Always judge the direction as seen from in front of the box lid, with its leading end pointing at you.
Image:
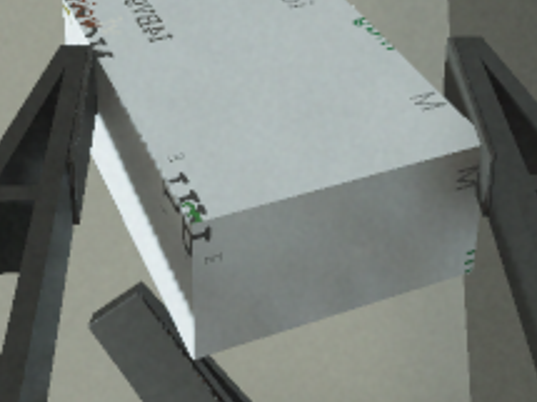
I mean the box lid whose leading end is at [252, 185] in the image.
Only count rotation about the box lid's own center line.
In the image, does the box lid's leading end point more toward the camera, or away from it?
Away
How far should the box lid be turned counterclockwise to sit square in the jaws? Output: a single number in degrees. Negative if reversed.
22
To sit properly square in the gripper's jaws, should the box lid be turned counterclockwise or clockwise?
Counterclockwise
